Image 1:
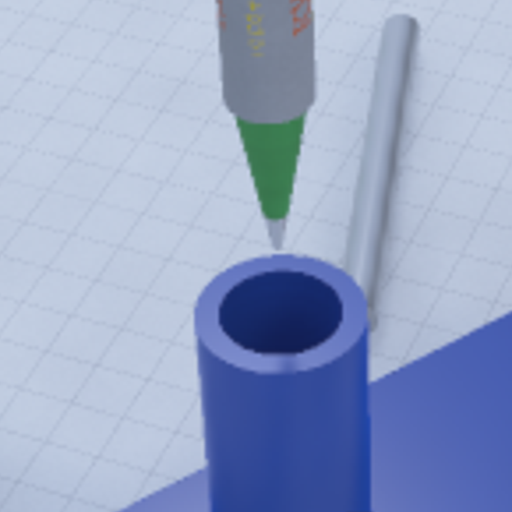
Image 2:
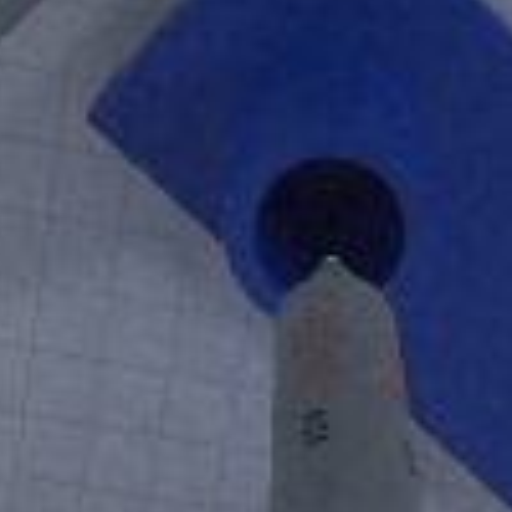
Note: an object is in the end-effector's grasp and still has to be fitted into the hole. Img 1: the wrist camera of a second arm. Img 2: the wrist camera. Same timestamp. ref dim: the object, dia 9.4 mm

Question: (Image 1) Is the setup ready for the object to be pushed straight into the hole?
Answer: Yes. It's lined up and straight, so guide it straight in.
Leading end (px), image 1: [277, 248]
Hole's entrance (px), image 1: [280, 312]
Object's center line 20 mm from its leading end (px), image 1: [269, 99]
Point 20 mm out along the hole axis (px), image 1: [273, 170]
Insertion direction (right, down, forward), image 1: [0.05, 0.74, 0.67]
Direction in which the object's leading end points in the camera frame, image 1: [0.05, 0.74, 0.67]
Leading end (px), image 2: [331, 261]
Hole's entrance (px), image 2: [329, 233]
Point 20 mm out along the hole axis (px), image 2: [333, 296]
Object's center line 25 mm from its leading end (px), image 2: [336, 350]
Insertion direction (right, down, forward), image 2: [-0.08, -0.43, 0.90]
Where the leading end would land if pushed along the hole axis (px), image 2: [329, 233]
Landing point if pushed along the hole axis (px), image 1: [280, 312]
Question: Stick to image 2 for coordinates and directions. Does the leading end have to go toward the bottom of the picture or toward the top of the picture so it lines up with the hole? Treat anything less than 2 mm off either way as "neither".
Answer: neither
